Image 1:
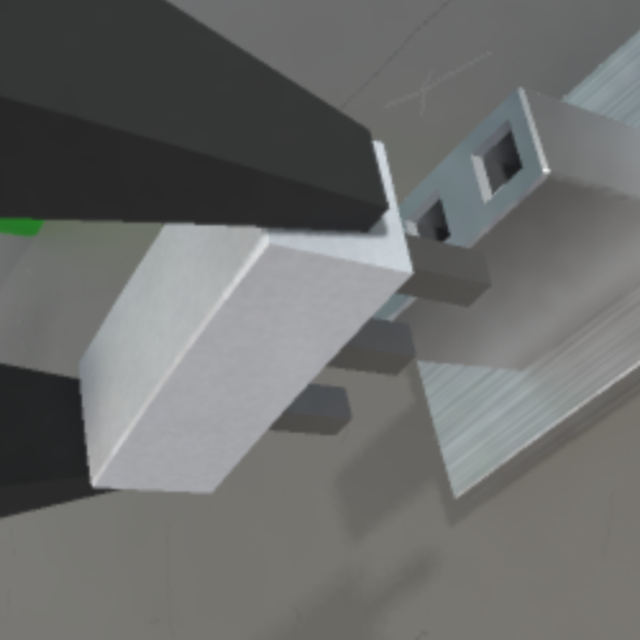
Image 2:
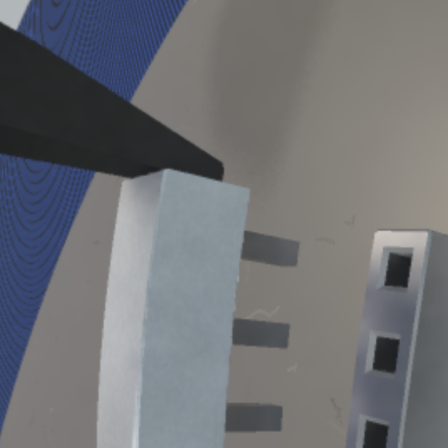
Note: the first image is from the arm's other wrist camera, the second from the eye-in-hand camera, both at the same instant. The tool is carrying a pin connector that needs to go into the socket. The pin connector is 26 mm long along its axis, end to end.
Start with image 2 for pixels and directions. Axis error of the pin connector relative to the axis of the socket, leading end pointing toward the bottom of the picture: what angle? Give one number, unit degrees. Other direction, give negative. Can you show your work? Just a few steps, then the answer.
Leading end at [281, 335]
20 mm back along its center line: [163, 325]
If it were straight, that would be at [161, 322]
The difference has a component of 2.5 px toward the bottom of the picture
At about 7.79 px/mm, that's 2.5 / 7.79 = 0.3 mm
Its back end leans asin(0.3 / 20) = 1° that way, so its leading end points toward the top of the picture
=> -1

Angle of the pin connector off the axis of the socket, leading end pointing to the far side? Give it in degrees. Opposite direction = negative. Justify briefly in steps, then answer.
Leading end at [281, 335]
20 mm back along its center line: [163, 325]
If it were straight, that would be at [161, 322]
The difference has a component of 2.2 px to the near side
At about 3.19 px/mm, that's 2.2 / 3.19 = 0.7 mm
Its back end leans asin(0.7 / 20) = 2° that way, so its leading end points to the far side
=> 2

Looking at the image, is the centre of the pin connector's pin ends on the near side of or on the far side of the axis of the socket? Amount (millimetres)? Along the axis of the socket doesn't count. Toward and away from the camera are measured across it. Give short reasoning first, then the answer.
Image 2: leading end at [281, 335], socket at [382, 354]
Image 1: leading end at [402, 349], socket at [427, 227]
Let g be the gap along the axis, d the offset away from image 2's camera, and s the offset downward in image 2
s ≈ -1.2 mm
In image 2 it looks 15.3 mm out along the axis: 0.73 g + 0.69 d + 0.01 s = 15.3
In image 1 it looks 0.1 mm out along the axis: 0.81 g - 0.4 d - 0.43 s = 0.1
Solving: g = 6.9 mm, d = 14.9 mm
=> Far side, 14.9 mm

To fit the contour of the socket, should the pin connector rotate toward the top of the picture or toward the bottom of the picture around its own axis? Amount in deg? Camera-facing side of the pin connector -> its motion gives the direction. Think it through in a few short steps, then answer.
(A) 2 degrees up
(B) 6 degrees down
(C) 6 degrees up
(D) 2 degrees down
Across its leading end, its midline runs from [274, 429] to [292, 242]
Matched to the socket, that would run from [271, 428] to [294, 242]
So it's rolled about 2° toward the top of the picture
=> D

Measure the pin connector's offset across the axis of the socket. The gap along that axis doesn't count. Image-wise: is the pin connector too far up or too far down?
Too far up

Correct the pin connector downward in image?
Yes
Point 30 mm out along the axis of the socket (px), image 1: [170, 178]
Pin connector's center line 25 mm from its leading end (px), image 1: [166, 314]
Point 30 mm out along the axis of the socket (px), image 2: [192, 335]
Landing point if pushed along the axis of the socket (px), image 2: [317, 339]
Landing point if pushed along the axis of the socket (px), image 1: [457, 355]
